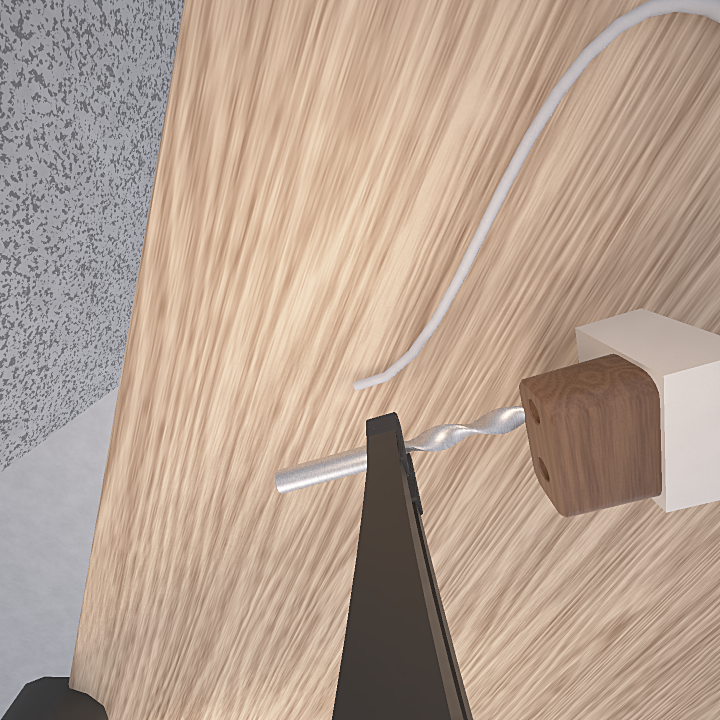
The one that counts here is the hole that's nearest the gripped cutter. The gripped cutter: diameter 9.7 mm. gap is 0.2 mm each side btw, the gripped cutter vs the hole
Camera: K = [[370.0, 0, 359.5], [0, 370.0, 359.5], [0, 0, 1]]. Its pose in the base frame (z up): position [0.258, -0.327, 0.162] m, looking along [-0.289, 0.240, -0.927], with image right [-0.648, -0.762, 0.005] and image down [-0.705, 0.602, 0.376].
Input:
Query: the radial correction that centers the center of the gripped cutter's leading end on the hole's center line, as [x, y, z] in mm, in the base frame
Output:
[-3.1, 1.3, -5.0]
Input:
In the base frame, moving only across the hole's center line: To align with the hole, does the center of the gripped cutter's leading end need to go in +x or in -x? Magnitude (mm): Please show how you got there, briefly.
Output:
Move down in the image ≈ -0.2 mm, along [-0.75, 0.31, 0.58]
Move away from the camera ≈ 6.0 mm, along [-0.54, 0.22, -0.81]
x: -0.2 × -0.75 + 6.0 × -0.54 = -3.1 mm
Answer: 3.1 mm -x
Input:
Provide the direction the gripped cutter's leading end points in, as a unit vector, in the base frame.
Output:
[-0.38, -0.92, -0.01]
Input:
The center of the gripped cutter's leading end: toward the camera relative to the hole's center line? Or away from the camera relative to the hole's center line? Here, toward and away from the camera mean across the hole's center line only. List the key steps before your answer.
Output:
Leading end at (522, 415), hole at (533, 411)
Gap along the axis ≈ 5.7 mm
Pushed straight in, it lands at (537, 410)
Its miss has a component of 4.5 px toward the camera
Scale that way ≈ 0.75 px/mm
Offset = 4.5 / 0.75 = 6.0 mm
Answer: toward
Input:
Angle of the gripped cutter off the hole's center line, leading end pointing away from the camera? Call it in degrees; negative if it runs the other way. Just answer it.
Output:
0
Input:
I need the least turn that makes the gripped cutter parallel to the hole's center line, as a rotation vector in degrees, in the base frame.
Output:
[0, 0, 0]
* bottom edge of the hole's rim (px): (537, 423)
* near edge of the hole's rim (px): (536, 410)
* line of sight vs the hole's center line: 75 degrees
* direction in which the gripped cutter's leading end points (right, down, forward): [0.95, -0.29, -0.11]
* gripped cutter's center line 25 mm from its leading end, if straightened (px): (457, 432)
